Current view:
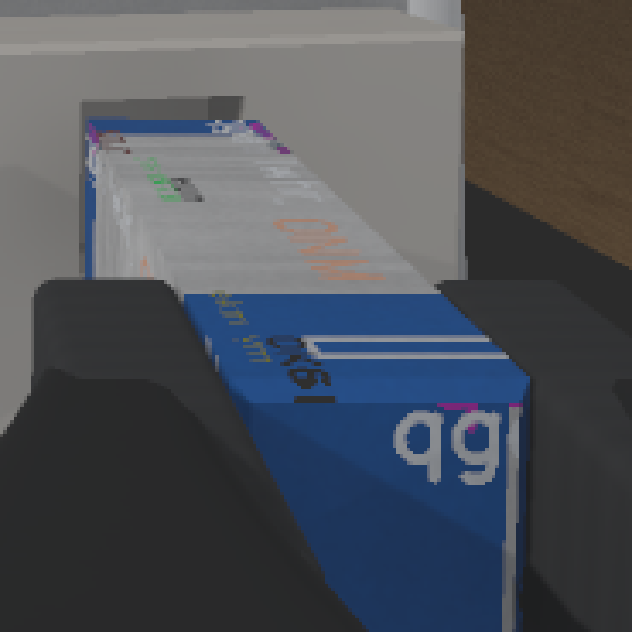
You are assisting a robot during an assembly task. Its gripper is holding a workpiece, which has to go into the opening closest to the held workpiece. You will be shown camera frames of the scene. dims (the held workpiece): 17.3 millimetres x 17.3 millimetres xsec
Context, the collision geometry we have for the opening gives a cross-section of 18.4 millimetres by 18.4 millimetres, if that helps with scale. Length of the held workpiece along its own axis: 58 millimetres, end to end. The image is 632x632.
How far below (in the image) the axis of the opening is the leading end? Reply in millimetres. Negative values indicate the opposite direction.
0.3
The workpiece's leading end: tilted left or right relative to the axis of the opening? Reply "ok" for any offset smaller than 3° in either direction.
Right
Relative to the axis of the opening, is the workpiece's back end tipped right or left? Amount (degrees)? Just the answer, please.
10° left
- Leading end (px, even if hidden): [168, 199]
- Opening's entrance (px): [161, 184]
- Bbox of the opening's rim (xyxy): [77, 95, 243, 275]
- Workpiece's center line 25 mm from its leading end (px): [230, 298]
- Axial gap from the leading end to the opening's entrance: 4.1 mm
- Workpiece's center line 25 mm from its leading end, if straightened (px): [282, 295]
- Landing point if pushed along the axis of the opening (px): [153, 187]
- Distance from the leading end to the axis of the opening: 1.0 mm
